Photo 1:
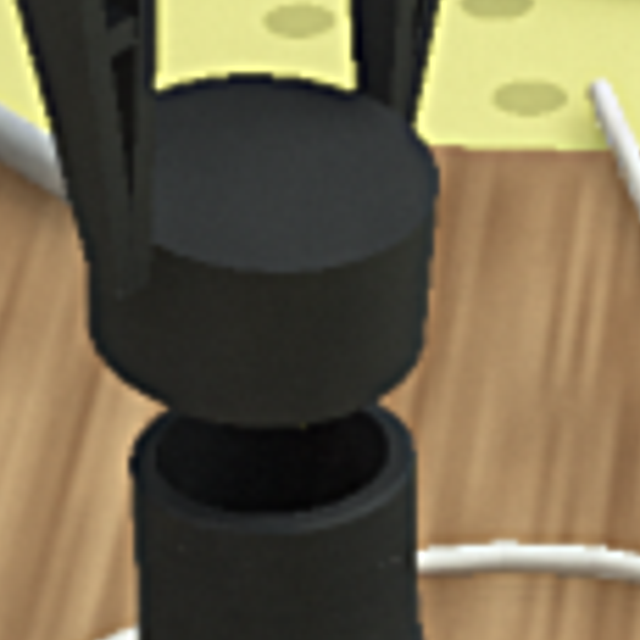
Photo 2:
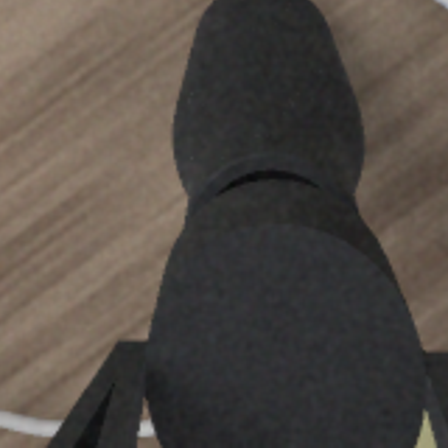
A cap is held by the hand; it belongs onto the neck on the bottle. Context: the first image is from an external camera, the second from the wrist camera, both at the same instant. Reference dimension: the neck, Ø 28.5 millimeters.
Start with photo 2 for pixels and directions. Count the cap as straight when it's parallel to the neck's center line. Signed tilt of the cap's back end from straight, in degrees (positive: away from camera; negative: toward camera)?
-6.9°

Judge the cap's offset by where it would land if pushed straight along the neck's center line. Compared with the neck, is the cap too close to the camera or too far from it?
Too far
